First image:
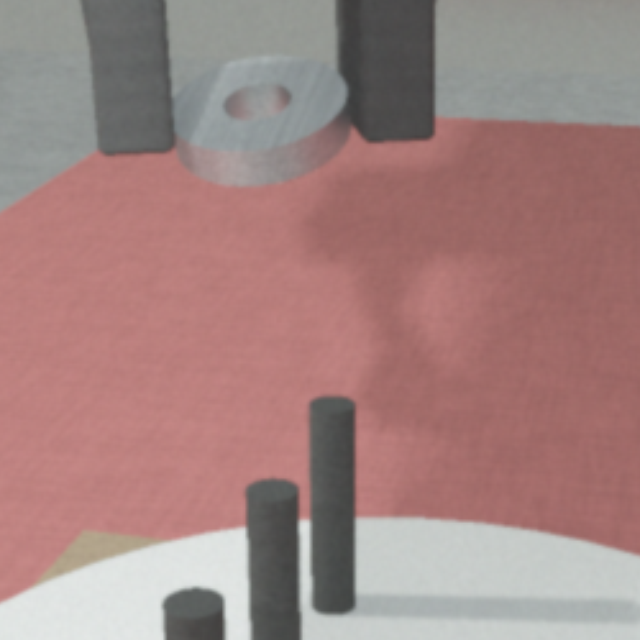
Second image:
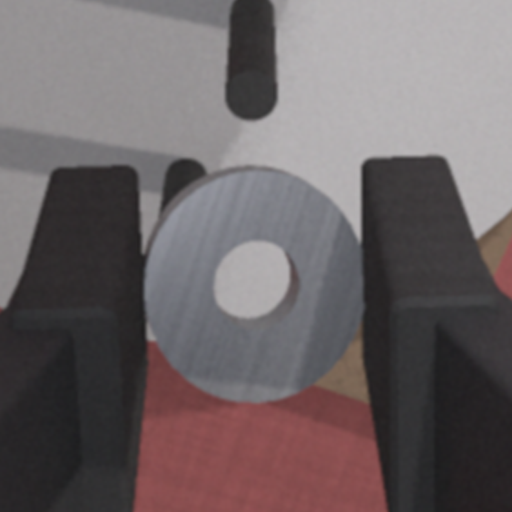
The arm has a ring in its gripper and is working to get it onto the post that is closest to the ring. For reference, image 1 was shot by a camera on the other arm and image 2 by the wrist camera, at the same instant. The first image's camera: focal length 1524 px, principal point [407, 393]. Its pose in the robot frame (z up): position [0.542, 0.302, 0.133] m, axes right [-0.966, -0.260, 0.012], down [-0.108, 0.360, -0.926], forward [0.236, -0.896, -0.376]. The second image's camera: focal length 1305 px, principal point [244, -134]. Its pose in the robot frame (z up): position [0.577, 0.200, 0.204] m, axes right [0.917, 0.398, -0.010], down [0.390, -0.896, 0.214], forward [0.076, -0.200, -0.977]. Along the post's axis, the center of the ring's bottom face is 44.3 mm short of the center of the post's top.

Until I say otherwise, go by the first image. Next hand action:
Swing the ring's rear end 8.2 deg right and 19.2 deg to the far side, pivoting on its leading end. Shift the ring 0.6 mm to the far side. Then slide it straight on.
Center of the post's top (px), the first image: [272, 489]
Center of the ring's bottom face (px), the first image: [264, 137]
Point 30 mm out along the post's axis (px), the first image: [266, 257]
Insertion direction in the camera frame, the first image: [-0.01, 0.93, 0.38]
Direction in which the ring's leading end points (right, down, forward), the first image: [0.10, 0.74, 0.66]
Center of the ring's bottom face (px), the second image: [248, 274]
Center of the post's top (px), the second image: [251, 96]
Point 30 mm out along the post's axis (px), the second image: [249, 208]
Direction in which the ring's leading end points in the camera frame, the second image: [-0.15, 0.11, 0.98]
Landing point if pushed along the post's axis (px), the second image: [251, 91]
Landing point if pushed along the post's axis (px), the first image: [272, 491]
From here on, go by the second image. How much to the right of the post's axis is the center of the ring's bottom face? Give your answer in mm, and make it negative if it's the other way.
0.0
